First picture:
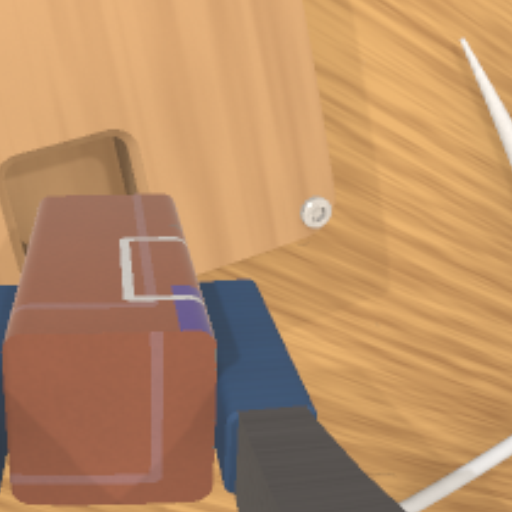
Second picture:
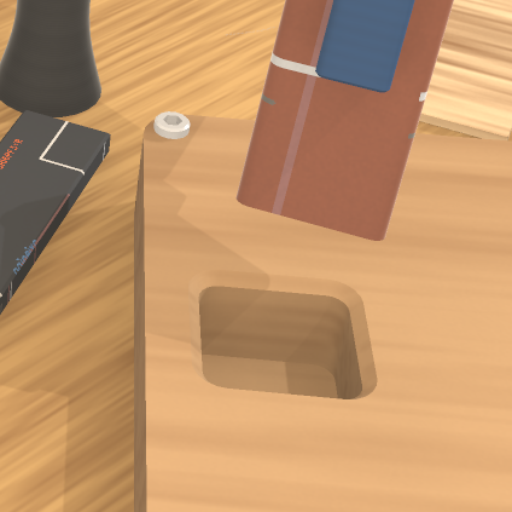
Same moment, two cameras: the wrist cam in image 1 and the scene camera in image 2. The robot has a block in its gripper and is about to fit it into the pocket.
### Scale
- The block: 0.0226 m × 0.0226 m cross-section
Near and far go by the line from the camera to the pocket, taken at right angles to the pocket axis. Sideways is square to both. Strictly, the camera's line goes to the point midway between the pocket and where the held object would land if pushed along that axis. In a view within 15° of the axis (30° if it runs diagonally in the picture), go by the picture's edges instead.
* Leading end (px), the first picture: [107, 258]
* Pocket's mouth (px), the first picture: [78, 210]
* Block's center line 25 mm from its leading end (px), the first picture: [108, 317]
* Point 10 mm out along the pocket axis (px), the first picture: [88, 228]
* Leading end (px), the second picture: [314, 193]
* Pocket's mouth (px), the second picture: [279, 331]
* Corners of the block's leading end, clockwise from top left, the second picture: [251, 148], [390, 184], [384, 243], [234, 202]
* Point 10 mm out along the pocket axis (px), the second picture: [288, 284]
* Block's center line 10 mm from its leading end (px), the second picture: [330, 135]
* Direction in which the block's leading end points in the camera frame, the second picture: [-0.15, 0.92, 0.36]
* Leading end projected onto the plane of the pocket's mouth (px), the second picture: [288, 332]
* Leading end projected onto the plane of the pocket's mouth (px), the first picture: [77, 203]
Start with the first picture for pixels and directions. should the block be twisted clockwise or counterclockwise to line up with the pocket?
counterclockwise
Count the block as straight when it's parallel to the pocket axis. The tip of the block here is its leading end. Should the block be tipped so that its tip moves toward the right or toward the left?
Its tip should move toward the left.
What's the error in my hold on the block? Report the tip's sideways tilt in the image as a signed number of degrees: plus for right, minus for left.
9°
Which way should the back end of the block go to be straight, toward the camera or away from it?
Away from the camera, by 9°.
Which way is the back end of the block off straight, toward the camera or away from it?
Toward the camera, by 9°.
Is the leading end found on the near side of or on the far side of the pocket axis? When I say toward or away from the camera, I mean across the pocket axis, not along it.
Near side
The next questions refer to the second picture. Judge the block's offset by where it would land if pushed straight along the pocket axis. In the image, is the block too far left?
No
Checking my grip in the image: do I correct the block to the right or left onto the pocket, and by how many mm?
Left, 2 mm
